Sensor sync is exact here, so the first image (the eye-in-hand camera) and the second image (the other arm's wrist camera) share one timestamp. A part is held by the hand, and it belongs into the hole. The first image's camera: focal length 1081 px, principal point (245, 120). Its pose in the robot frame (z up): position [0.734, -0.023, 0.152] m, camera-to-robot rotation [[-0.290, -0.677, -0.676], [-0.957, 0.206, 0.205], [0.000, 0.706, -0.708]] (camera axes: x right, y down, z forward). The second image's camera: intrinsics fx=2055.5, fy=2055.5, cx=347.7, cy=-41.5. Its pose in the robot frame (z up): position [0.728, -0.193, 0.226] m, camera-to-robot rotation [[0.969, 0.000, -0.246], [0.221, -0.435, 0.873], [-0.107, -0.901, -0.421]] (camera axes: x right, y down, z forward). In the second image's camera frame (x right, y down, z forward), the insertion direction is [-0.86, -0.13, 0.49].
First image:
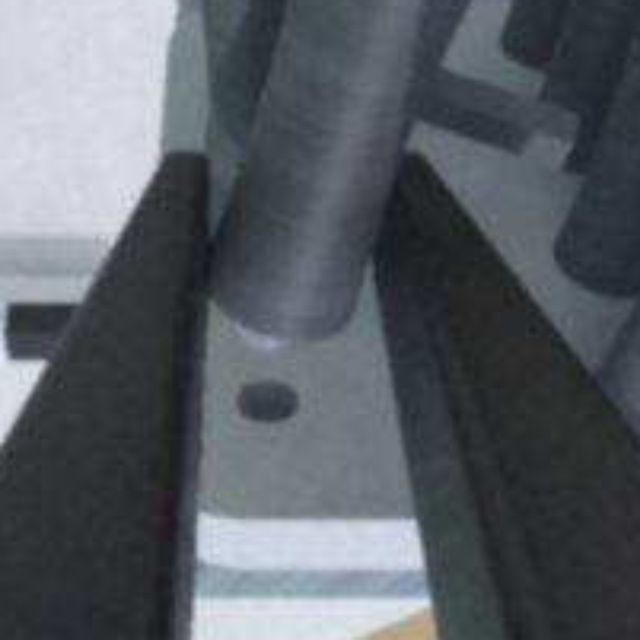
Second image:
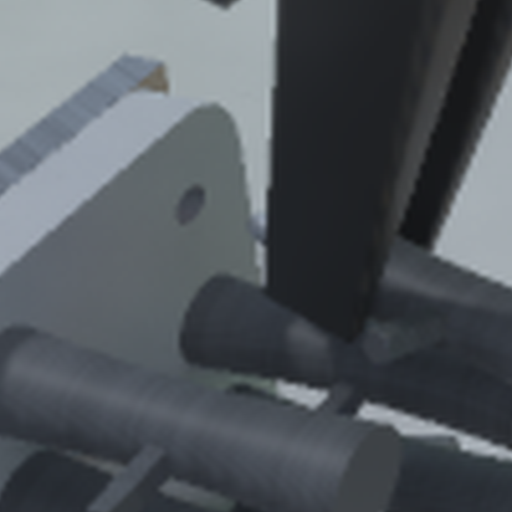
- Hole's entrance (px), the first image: (267, 400)
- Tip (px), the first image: (260, 339)
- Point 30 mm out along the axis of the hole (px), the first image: (274, 177)
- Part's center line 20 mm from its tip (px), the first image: (315, 176)
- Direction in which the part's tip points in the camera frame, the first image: [-0.19, 0.72, 0.66]
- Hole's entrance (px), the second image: (190, 204)
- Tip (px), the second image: (256, 221)
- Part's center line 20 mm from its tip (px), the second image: (389, 280)
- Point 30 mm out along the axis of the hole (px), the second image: (415, 255)
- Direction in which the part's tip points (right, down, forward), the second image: [-0.76, -0.24, 0.61]
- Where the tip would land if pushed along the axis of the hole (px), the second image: (195, 207)
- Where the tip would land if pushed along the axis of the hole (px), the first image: (259, 392)
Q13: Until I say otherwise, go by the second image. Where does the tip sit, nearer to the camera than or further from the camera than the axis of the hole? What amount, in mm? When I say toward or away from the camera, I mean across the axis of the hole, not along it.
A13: 1.2 mm further
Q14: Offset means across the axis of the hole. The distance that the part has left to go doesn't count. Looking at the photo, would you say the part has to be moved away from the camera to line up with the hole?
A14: No
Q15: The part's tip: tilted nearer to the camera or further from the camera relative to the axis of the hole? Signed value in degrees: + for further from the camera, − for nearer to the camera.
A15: +7
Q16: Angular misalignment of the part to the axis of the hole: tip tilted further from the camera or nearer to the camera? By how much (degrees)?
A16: 7° further
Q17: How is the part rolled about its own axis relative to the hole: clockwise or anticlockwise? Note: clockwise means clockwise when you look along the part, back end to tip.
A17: Clockwise
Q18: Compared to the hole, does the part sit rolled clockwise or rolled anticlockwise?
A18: Clockwise
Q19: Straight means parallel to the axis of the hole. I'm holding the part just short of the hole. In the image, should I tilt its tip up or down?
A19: Down
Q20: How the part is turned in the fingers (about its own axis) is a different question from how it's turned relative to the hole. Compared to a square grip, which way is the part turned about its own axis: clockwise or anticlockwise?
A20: Clockwise
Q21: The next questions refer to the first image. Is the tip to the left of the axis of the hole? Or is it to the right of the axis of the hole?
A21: Left
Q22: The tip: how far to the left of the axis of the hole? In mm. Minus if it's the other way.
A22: +0.8
